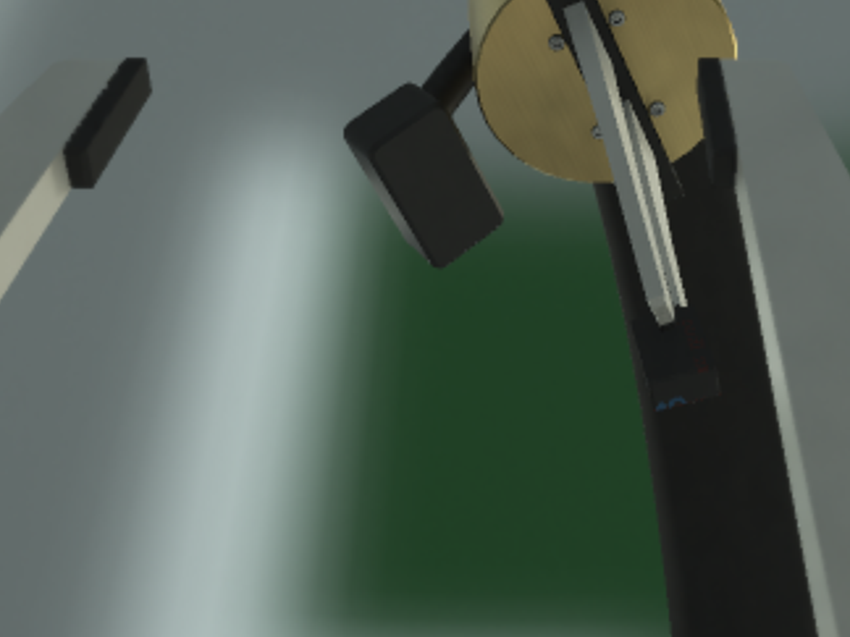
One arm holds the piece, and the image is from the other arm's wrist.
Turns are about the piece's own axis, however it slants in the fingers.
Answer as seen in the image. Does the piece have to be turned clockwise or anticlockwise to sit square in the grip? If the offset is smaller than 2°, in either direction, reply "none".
anticlockwise
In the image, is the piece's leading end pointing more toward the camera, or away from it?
toward
